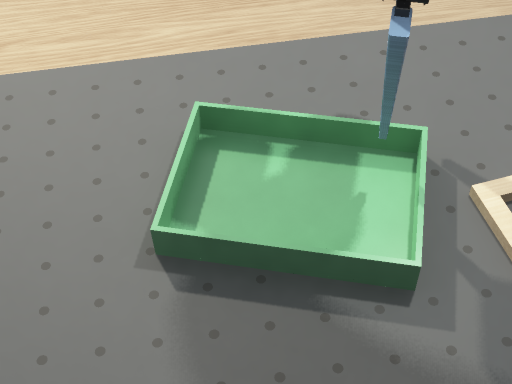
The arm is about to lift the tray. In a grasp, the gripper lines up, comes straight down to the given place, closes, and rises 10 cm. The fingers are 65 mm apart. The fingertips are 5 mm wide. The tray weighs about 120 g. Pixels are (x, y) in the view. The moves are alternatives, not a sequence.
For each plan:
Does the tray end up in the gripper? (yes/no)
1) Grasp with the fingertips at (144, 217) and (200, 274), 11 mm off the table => no
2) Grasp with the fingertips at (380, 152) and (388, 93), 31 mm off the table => no
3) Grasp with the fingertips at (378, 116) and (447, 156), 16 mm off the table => no
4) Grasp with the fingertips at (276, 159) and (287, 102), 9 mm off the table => yes
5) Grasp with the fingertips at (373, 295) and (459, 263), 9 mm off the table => no
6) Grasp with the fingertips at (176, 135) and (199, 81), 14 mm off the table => no
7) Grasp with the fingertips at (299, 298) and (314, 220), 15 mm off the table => yes
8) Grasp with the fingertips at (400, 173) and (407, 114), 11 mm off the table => yes
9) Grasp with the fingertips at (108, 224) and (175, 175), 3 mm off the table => no
